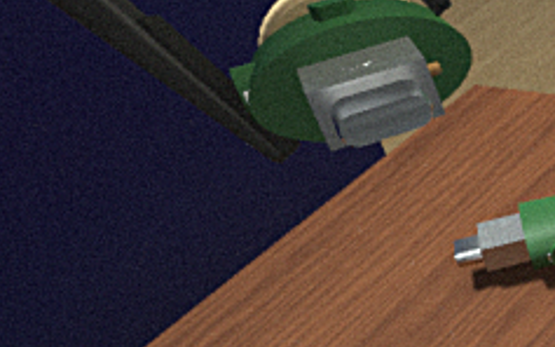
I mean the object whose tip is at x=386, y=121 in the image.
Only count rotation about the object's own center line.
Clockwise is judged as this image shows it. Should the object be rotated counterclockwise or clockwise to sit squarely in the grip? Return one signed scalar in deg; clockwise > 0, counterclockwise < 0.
-26
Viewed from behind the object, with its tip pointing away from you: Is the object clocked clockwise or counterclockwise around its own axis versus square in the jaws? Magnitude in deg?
26° counterclockwise
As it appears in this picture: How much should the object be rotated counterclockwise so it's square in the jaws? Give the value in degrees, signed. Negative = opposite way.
+26
